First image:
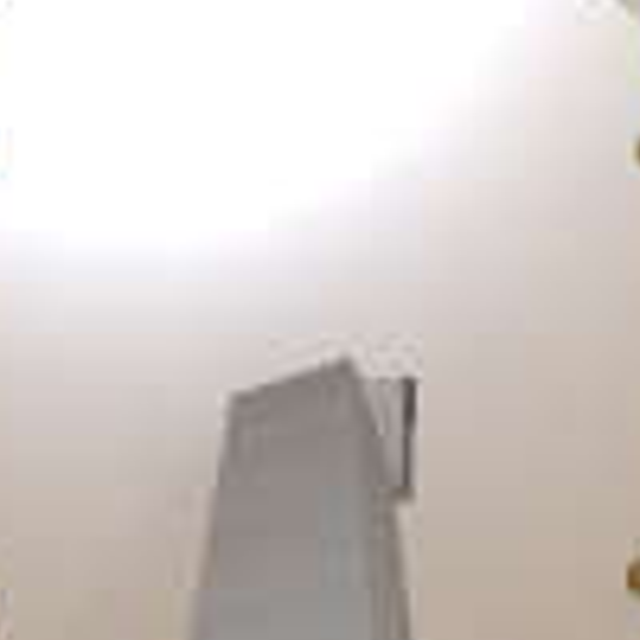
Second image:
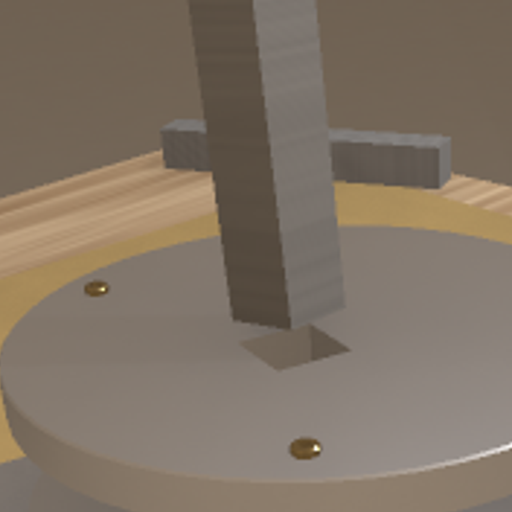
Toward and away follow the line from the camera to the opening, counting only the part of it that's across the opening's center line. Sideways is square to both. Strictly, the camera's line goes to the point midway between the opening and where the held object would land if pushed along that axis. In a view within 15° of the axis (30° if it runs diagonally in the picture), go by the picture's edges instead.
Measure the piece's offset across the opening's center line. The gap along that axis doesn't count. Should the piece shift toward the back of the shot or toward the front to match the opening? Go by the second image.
Toward the front

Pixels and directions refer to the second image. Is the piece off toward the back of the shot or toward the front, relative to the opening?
Toward the back

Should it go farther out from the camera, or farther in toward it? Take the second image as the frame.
Farther in toward the camera, 5 mm.

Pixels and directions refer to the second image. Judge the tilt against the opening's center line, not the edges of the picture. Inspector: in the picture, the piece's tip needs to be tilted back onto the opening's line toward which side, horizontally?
Left

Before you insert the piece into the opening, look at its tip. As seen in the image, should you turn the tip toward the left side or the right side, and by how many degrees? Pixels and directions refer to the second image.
The left side, 3 degrees

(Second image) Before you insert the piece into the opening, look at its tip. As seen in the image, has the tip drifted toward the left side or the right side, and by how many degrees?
The right side, 3 degrees

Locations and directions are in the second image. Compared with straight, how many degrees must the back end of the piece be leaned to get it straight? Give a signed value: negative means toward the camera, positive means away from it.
-6°
